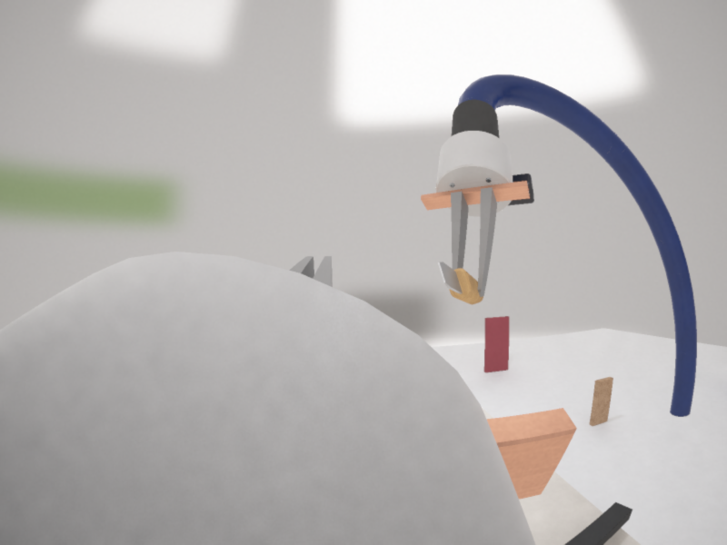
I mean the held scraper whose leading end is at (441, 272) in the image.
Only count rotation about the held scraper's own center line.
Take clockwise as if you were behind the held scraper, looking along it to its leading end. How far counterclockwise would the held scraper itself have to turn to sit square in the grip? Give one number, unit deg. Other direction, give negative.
+18

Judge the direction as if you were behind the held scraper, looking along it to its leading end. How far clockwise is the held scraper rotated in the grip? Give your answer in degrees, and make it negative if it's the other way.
+18

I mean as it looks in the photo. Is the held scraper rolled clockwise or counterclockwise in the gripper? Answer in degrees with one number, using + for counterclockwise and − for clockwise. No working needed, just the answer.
+18

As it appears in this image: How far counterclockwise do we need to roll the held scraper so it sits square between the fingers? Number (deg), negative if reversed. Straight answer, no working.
-18
